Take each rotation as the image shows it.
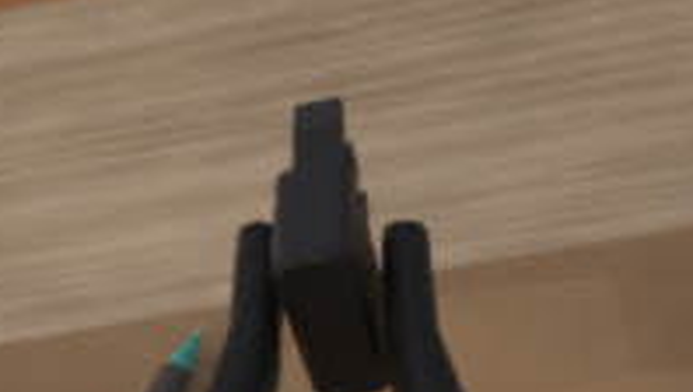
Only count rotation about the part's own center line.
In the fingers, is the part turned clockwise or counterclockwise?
Counterclockwise
